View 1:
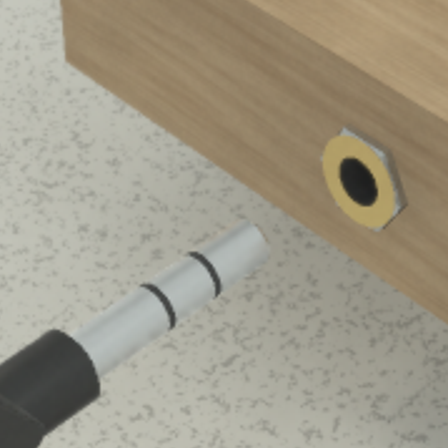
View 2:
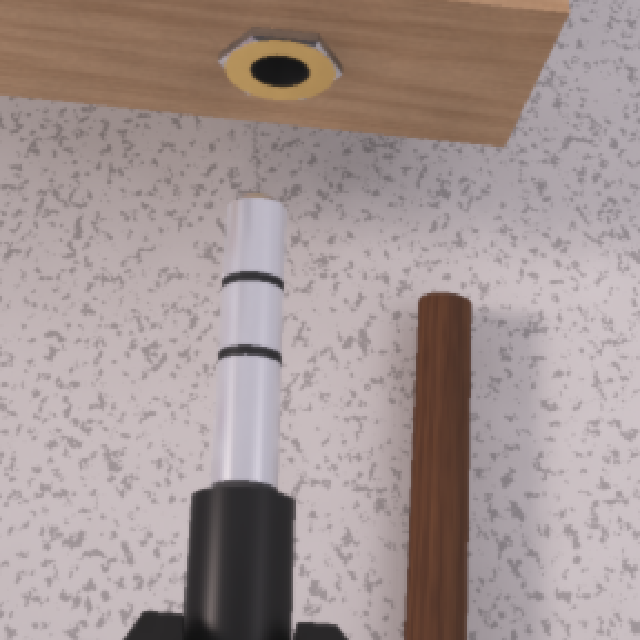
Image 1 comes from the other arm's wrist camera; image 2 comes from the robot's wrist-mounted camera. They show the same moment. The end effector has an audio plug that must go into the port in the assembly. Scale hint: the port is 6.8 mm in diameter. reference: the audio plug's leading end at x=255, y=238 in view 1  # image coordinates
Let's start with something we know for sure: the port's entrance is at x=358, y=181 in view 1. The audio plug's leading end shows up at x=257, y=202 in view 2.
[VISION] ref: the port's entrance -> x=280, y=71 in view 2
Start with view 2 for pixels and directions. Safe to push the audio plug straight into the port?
Not yet. Move the audio plug 1.4 mm to the right. Then push it straight in.
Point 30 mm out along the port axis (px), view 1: x=180, y=294
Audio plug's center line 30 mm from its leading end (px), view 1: x=72, y=365
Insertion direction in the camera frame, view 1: [0.76, -0.53, 0.38]
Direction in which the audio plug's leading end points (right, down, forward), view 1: [0.74, -0.56, 0.38]
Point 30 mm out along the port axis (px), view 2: x=261, y=325
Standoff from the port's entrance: 16.4 mm
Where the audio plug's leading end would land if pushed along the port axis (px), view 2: x=267, y=71
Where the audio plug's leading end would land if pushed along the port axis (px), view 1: x=350, y=178
